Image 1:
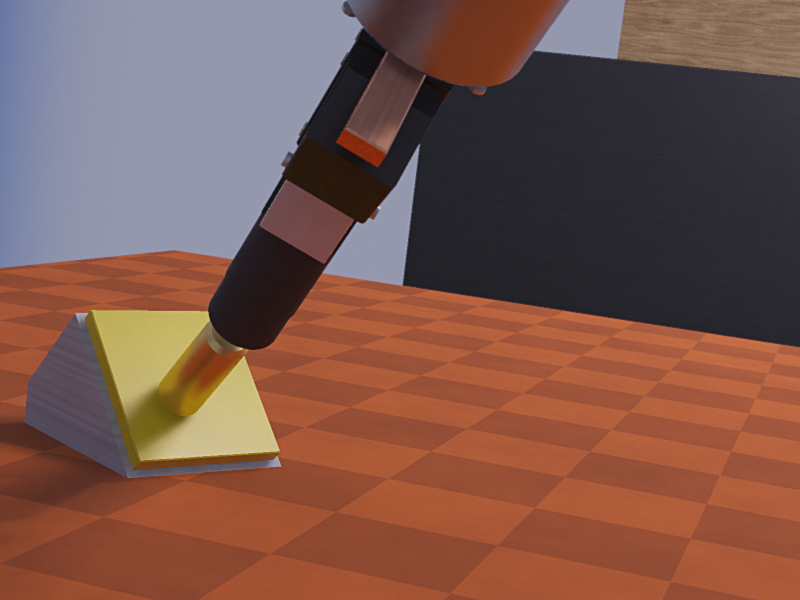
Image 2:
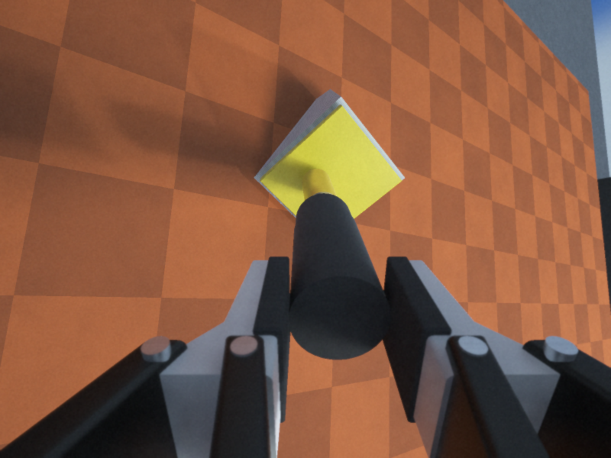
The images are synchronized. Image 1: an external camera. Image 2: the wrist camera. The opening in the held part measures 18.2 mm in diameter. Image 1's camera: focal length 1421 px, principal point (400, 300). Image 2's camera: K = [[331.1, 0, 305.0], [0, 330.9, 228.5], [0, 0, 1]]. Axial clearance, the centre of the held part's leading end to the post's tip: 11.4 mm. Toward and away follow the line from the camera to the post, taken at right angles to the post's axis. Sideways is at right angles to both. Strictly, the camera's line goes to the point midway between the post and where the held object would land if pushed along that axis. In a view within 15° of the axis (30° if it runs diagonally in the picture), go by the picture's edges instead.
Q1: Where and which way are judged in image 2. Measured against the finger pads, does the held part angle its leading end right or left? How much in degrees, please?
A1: 0°
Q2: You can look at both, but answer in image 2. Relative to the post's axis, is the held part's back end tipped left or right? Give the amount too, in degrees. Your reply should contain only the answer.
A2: Left, 2°
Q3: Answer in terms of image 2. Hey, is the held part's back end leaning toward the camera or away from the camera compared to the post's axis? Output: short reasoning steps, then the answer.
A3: If it were straight, the held part would be seen about 27° from end-on
It's seen about 21° from end-on
Its back end leans 27 - 21 = 6° toward the camera, so its leading end points away from the camera
=> Toward
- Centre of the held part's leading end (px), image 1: (243, 319)
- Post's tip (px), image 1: (229, 335)
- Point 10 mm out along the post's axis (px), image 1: (242, 319)
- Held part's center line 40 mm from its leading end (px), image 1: (289, 247)
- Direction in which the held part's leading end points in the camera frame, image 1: [-0.45, 0.59, 0.68]
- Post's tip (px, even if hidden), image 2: (323, 209)
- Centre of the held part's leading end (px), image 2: (323, 219)
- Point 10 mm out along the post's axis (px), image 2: (325, 218)
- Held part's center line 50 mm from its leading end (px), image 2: (332, 273)
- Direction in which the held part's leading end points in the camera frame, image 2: [-0.01, -0.38, 0.92]
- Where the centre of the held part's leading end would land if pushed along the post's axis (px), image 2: (320, 209)
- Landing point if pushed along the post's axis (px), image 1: (228, 337)
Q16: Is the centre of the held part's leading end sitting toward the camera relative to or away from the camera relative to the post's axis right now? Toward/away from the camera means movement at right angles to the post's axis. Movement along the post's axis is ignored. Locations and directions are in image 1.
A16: Toward
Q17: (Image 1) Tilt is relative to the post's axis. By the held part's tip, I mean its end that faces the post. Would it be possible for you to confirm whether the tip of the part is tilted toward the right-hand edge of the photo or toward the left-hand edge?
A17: It is tilted toward the right-hand edge.
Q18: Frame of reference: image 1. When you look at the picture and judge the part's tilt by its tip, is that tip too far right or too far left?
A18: The tip is too far right.
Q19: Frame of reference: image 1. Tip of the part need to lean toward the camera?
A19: Yes
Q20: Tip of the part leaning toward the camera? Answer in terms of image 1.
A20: No
